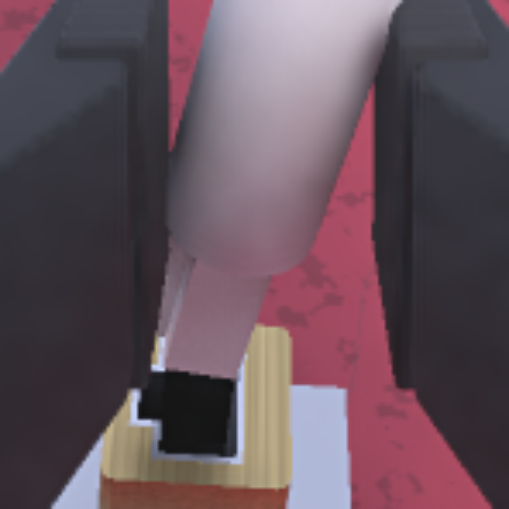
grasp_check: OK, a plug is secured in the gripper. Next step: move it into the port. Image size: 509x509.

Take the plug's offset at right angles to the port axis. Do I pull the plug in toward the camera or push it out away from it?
Pull it in toward the camera, 1 mm.

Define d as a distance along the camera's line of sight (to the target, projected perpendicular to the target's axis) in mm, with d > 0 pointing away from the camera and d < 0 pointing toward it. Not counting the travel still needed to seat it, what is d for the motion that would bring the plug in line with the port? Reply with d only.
-1

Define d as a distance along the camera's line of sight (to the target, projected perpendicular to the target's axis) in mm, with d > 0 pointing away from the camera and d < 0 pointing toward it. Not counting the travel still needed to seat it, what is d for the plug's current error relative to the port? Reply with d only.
1

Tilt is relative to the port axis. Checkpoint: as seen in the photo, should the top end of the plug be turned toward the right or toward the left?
left

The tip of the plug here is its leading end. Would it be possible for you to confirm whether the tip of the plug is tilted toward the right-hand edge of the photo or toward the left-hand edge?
It is tilted toward the left-hand edge.

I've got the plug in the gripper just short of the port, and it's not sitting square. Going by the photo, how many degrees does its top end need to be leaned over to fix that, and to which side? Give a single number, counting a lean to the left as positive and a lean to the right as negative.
8°

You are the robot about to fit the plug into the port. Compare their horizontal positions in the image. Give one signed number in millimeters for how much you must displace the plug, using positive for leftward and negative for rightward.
-1 mm
